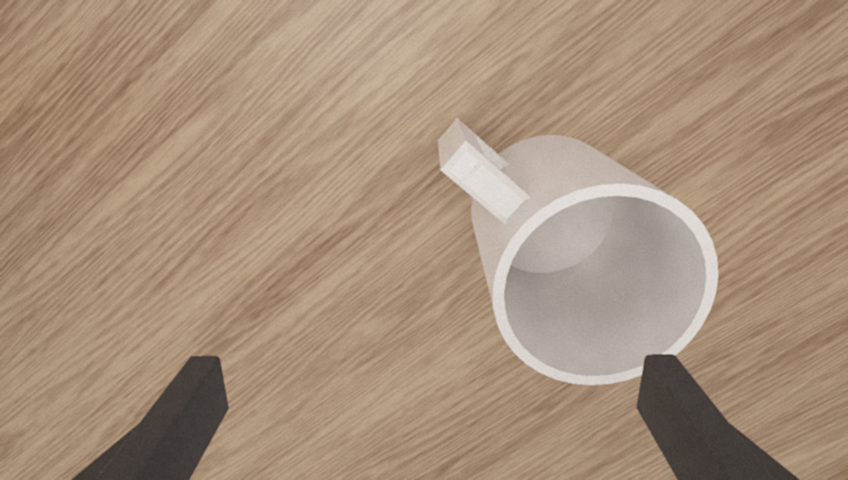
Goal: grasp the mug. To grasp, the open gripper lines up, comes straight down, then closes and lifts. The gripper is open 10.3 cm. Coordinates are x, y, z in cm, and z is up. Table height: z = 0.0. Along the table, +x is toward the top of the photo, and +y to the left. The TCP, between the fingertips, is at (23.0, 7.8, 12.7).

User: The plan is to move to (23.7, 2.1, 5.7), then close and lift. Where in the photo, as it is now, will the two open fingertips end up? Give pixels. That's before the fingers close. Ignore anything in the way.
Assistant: (444, 251) and (724, 249)

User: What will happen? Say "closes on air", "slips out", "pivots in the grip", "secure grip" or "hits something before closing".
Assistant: secure grip
